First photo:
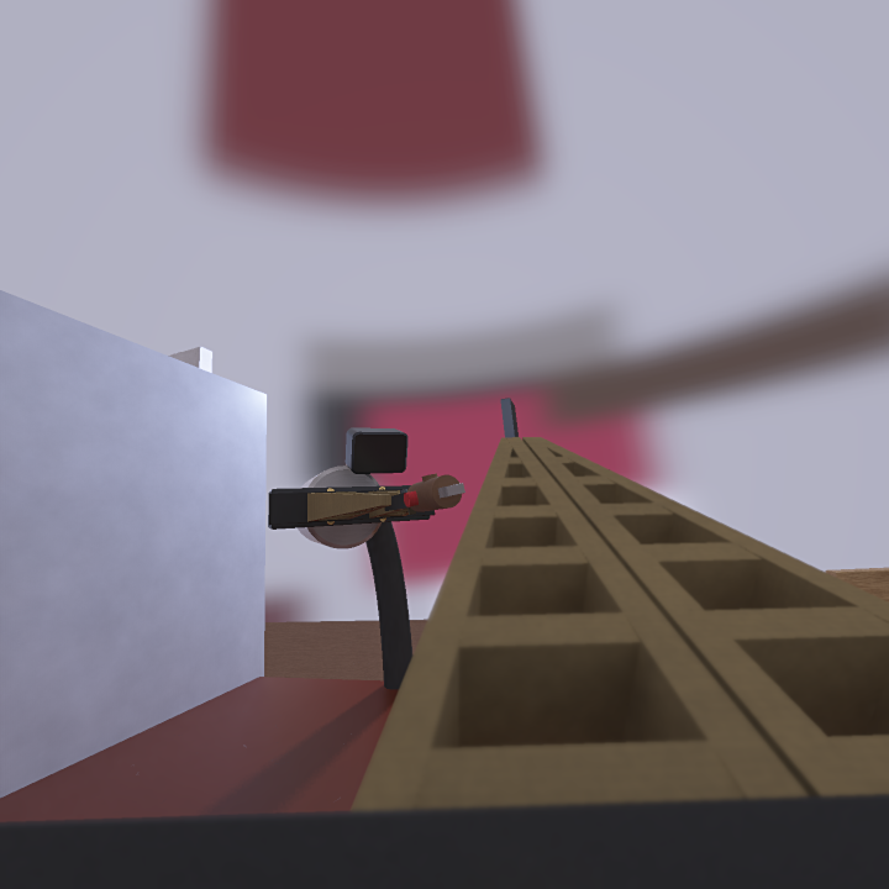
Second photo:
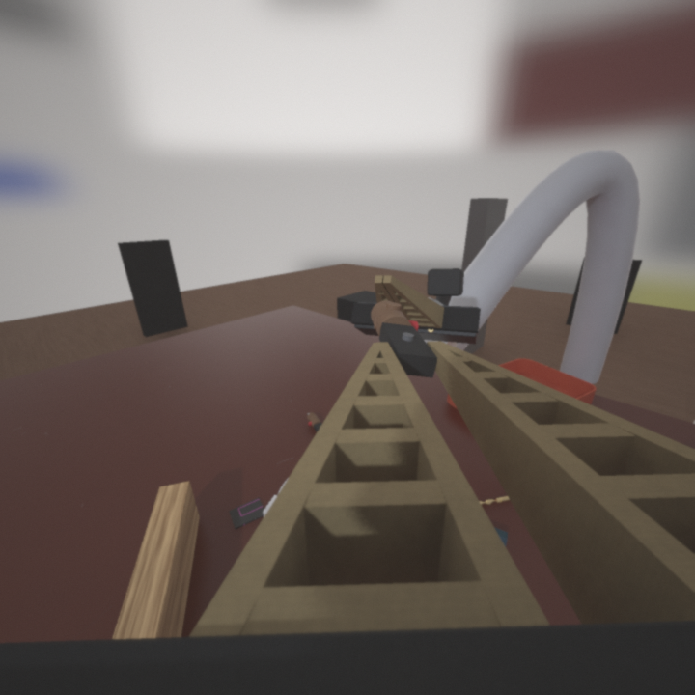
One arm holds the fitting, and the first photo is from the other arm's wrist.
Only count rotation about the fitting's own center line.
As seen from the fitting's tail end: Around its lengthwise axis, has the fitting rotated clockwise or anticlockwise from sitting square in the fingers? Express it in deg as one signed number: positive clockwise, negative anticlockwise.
9.0
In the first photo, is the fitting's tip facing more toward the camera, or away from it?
toward
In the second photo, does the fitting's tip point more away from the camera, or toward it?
away
